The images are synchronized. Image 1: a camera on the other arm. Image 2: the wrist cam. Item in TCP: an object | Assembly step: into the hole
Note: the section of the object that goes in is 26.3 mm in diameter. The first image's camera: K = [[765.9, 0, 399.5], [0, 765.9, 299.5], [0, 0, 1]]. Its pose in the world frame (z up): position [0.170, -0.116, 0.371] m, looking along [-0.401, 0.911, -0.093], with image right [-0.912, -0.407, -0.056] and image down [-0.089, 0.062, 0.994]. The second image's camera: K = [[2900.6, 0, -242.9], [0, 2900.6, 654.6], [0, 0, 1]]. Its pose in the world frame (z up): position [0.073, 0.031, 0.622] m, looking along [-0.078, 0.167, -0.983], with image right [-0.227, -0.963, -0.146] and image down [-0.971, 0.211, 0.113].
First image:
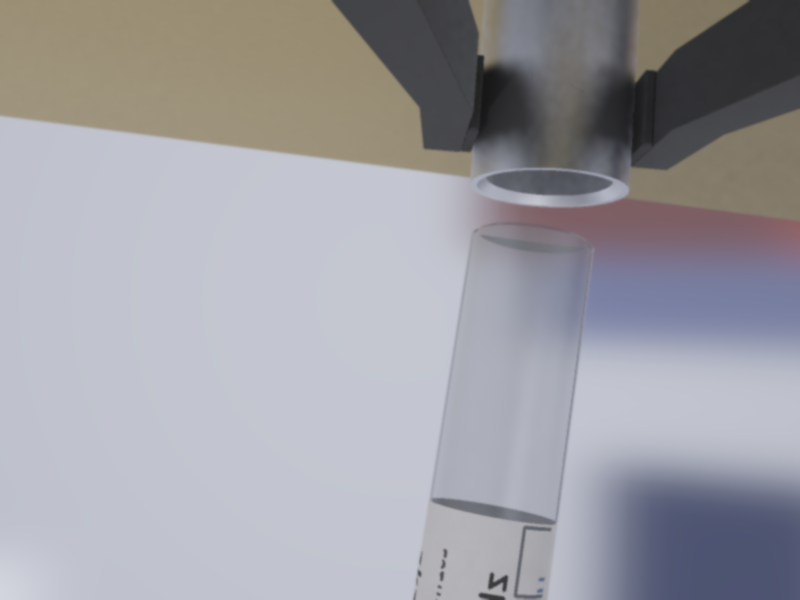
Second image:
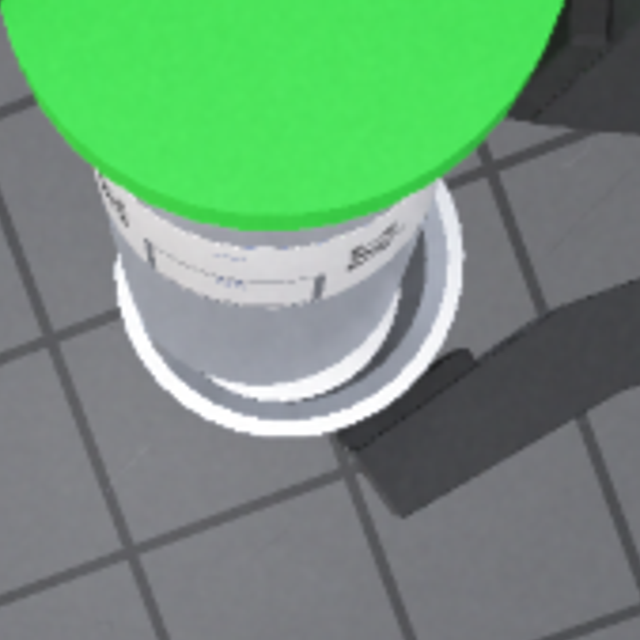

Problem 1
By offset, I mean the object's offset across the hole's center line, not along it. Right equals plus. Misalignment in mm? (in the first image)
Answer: -2.6 mm
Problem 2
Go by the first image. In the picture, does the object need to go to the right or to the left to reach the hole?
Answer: It needs to go to the right.
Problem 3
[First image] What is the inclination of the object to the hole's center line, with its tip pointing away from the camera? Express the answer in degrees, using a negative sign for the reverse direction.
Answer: 4
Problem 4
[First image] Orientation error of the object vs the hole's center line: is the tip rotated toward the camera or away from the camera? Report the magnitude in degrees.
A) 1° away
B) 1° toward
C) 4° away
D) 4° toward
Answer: C
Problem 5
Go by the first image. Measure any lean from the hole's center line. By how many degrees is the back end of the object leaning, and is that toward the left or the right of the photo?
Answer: 4°, toward the left.
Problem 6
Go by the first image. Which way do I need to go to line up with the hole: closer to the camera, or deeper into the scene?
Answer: Closer to the camera.
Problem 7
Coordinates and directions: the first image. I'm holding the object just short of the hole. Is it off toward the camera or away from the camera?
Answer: It's off away from the camera.
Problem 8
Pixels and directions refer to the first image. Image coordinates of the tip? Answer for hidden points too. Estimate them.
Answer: (532, 238)
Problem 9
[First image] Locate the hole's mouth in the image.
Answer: (548, 189)
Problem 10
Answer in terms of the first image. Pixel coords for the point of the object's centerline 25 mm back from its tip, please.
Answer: (515, 352)
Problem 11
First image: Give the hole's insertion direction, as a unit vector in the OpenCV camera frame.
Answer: [0.09, -0.99, 0.09]
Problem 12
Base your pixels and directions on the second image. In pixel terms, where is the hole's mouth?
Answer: (287, 265)
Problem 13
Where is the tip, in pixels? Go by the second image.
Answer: (262, 248)
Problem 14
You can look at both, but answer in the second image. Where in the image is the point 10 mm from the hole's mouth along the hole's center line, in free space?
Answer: (289, 260)
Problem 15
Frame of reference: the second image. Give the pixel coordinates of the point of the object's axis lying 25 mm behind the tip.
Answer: (264, 204)
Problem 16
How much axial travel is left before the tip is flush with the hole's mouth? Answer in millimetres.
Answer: 10.8 mm
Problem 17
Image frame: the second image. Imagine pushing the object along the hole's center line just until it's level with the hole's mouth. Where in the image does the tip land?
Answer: (261, 253)
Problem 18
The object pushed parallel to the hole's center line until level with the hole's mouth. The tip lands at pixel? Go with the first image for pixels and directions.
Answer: (535, 189)
